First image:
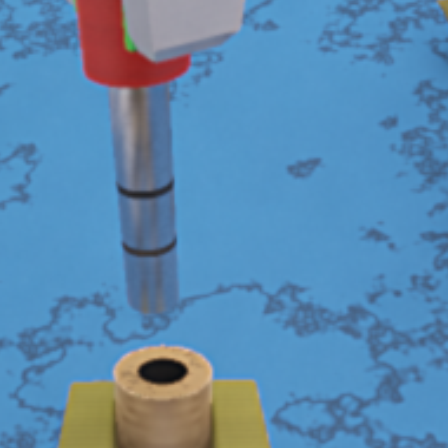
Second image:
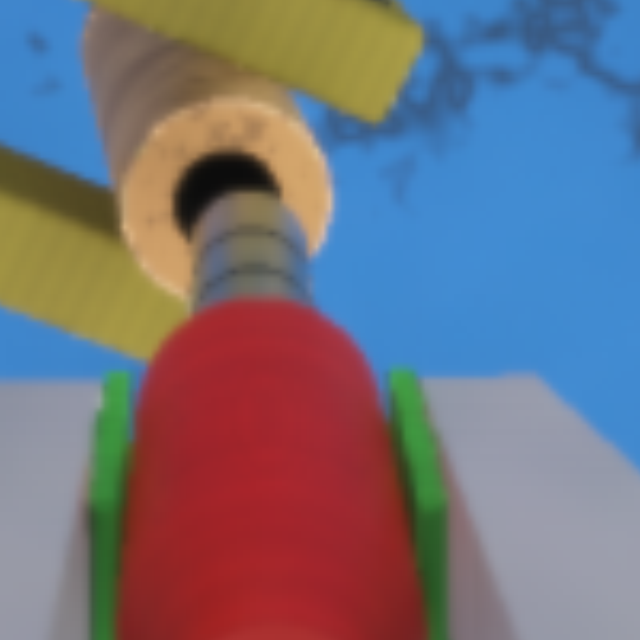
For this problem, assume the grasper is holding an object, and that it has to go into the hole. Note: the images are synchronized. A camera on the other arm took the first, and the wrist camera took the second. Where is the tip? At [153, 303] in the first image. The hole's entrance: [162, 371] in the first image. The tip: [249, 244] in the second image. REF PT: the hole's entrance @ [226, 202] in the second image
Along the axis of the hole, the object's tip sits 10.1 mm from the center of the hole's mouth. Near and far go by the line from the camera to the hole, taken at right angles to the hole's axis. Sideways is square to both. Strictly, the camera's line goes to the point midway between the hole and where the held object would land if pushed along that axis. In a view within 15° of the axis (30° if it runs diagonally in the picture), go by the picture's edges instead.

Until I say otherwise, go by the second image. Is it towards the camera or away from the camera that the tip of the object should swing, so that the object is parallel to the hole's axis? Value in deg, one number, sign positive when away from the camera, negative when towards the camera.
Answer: -8

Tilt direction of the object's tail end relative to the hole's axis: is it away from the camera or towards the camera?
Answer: Towards

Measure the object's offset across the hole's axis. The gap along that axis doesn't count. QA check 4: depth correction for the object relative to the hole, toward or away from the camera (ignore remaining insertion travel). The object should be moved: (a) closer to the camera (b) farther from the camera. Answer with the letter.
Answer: b

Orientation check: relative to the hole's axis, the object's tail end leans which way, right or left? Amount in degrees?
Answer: Left, 4°
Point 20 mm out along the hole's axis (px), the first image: [161, 226]
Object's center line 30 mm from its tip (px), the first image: [136, 65]
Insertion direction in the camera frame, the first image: [0.02, 0.87, 0.50]
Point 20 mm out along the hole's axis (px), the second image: [276, 334]
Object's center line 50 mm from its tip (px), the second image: [269, 599]
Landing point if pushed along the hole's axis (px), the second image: [225, 183]
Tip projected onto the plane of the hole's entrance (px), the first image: [154, 373]
